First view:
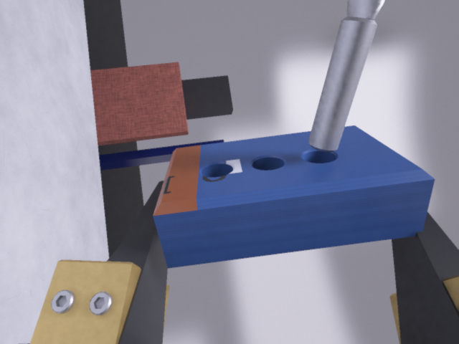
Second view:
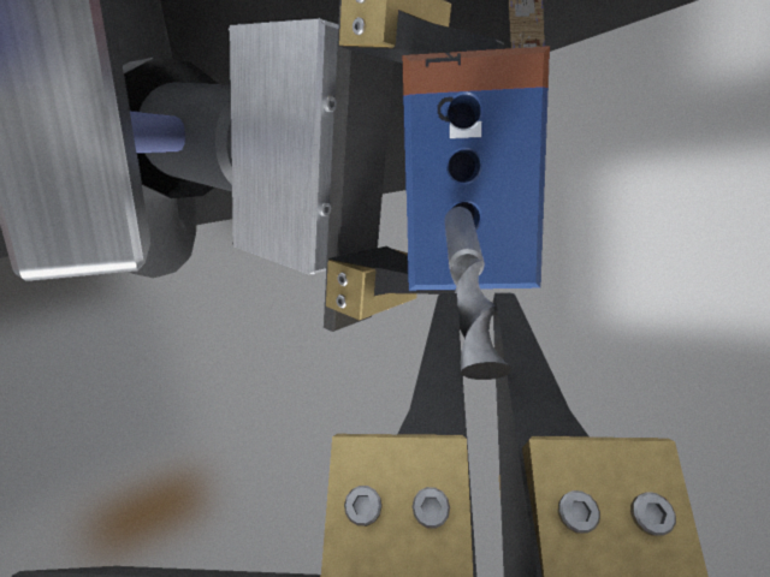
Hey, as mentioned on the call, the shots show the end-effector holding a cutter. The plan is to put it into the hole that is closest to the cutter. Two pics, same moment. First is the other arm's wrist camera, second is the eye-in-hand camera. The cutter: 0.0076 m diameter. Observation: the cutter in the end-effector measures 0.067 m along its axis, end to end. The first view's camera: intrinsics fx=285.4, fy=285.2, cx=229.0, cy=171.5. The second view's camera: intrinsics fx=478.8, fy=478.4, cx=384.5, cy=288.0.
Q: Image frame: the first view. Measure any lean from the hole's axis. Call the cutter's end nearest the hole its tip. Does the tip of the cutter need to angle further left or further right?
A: Further right
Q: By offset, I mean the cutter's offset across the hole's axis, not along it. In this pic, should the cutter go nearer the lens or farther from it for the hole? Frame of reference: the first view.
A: Farther
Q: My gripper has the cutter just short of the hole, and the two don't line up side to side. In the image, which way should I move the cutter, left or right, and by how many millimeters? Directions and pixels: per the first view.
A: Left, 0.7 mm
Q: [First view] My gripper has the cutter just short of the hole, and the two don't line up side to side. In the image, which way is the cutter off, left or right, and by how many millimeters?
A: Right, 0.7 mm
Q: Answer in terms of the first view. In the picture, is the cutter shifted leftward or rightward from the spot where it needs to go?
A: It's shifted rightward.
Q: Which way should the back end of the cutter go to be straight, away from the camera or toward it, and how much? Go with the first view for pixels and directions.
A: Toward the camera, 5 degrees.
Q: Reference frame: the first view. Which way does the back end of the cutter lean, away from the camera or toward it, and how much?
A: Away from the camera, 5 degrees.
